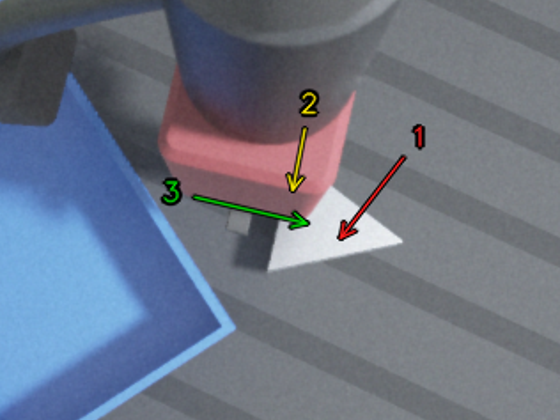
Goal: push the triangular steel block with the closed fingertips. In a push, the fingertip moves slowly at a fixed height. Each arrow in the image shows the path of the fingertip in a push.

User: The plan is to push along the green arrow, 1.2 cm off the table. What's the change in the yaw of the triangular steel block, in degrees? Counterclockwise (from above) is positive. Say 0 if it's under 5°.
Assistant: 0
